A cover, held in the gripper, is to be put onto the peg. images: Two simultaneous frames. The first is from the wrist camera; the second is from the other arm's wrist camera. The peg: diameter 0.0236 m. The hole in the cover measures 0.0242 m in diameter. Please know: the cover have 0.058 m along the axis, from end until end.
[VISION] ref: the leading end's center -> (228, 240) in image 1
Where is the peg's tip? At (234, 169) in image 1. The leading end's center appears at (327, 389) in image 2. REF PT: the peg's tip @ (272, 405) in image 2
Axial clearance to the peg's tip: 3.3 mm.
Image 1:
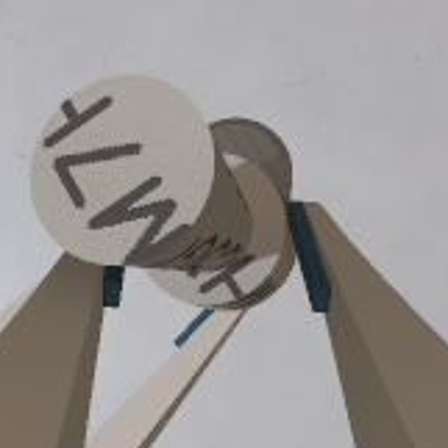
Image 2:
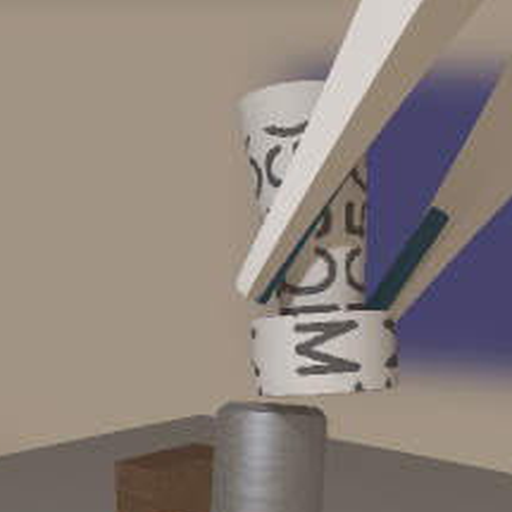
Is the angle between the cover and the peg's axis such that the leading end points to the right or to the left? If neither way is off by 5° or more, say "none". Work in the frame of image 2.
Right
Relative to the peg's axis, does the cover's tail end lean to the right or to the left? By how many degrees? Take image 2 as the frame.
Left, 7°
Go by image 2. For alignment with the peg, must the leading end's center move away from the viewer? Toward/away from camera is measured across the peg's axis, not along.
Yes
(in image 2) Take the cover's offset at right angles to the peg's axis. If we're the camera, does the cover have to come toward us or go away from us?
away from us
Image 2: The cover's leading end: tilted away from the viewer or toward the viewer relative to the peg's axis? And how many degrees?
Away, 8°
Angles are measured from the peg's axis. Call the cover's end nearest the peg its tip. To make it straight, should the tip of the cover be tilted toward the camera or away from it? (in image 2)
The tip should be tilted 8° toward the camera.
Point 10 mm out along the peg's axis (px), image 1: (232, 157)
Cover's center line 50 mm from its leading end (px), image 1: (140, 182)
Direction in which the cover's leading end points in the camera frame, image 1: [0.27, 0.33, 0.90]
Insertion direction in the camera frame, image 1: [0.08, 0.34, 0.94]
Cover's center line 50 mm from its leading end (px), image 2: (306, 142)
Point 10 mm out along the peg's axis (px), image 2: (275, 359)
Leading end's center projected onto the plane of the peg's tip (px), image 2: (326, 406)
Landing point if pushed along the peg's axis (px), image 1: (229, 243)
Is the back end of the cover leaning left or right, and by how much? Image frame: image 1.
Left, 11°
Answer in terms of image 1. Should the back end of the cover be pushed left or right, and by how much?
Right, 11°
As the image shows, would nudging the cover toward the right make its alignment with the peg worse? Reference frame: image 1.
No
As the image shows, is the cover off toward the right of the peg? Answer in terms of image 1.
No
